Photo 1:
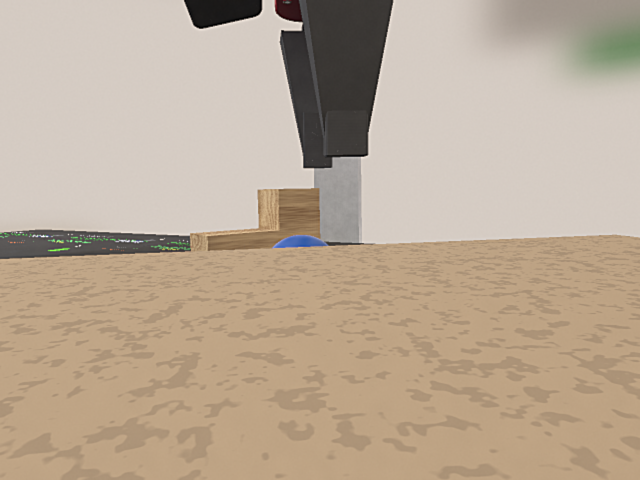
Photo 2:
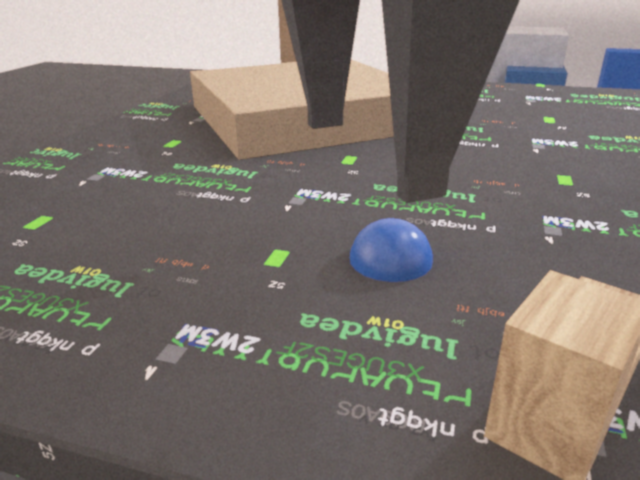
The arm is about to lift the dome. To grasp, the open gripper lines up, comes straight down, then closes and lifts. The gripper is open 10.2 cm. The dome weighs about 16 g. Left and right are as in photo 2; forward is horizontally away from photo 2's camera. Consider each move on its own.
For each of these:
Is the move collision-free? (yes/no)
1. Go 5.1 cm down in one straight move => yes
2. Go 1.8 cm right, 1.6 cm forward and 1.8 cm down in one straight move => yes
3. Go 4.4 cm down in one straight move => yes
